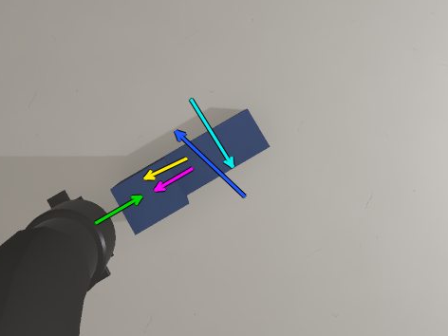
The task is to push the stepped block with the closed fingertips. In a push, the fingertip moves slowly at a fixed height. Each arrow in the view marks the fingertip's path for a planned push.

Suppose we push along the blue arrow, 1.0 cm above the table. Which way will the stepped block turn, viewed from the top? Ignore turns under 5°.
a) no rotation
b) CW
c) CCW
c
